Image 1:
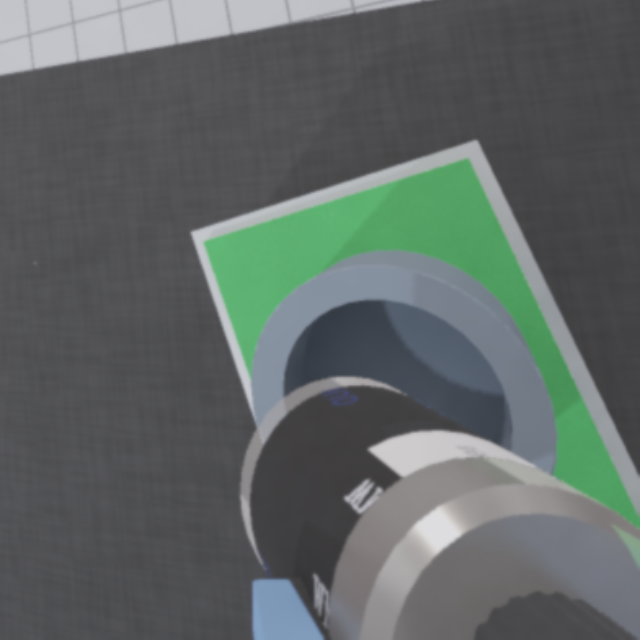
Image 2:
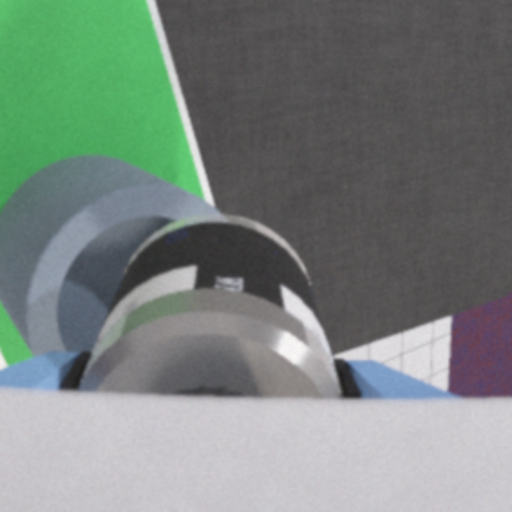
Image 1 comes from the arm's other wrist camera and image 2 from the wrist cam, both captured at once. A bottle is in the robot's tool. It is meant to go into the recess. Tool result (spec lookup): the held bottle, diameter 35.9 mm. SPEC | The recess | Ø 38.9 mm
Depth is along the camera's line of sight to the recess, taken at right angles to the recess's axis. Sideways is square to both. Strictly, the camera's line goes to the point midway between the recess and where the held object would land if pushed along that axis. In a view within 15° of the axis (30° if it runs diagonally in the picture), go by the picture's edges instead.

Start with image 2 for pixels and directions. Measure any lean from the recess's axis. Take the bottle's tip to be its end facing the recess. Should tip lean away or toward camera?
toward
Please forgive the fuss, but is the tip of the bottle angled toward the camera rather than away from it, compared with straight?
No
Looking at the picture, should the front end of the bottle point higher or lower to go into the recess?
lower
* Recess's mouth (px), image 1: (389, 407)
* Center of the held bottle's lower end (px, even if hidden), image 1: (348, 491)
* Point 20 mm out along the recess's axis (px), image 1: (380, 438)
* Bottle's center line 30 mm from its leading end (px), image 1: (450, 591)
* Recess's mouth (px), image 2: (143, 304)
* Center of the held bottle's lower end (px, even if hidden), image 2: (215, 303)
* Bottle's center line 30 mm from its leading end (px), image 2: (211, 379)
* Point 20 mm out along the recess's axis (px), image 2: (183, 339)
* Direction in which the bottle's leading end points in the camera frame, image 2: [0.02, -0.32, 0.95]
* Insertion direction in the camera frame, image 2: [-0.47, -0.29, 0.84]
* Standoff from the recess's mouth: 23.3 mm
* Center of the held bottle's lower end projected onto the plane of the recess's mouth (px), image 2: (164, 266)
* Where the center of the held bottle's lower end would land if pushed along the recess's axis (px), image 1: (364, 447)
